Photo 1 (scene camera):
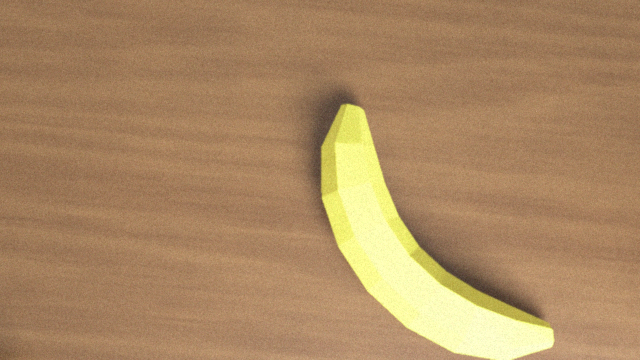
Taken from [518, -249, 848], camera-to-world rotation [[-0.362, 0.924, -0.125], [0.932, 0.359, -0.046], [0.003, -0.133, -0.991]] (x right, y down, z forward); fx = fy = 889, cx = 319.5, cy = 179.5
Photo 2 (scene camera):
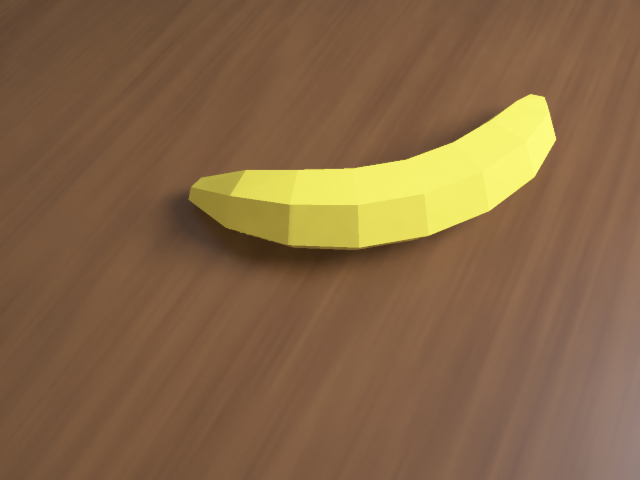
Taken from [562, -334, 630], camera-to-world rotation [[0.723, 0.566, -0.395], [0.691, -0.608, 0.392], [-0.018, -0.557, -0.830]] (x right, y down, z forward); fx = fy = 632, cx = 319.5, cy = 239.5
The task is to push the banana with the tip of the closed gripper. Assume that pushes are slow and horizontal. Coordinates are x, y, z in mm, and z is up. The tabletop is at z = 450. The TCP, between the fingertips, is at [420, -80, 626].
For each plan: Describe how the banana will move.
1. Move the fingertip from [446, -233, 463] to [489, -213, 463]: It slides along with almost no turn.
